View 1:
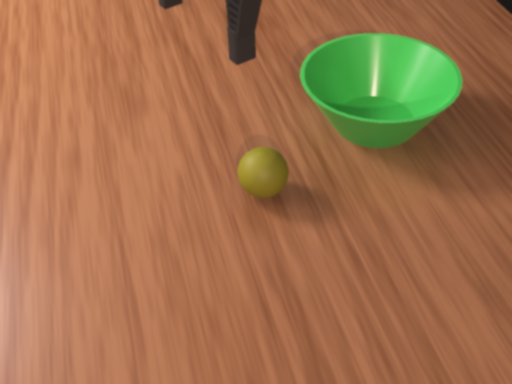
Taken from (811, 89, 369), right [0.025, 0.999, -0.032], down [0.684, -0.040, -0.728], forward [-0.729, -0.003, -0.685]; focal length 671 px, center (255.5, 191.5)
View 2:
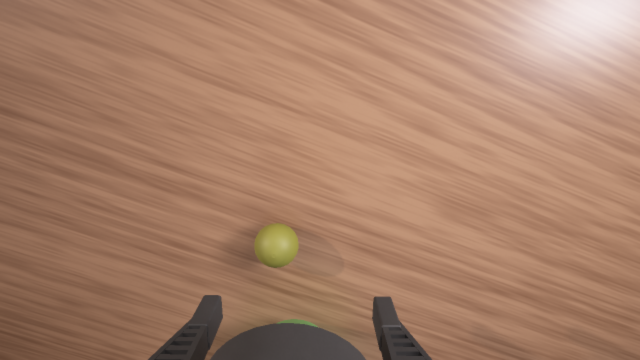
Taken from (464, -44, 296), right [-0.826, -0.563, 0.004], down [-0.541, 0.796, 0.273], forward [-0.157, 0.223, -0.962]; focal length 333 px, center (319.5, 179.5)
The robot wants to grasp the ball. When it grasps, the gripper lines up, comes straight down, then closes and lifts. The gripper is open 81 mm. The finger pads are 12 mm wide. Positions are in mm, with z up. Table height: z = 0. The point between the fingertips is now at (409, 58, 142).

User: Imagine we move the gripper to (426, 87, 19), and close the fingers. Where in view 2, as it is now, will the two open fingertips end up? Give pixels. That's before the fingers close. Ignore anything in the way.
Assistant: (228, 234) and (317, 235)

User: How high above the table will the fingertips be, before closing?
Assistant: 19 mm

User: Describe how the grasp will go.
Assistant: It's held firmly, and lifts cleanly.
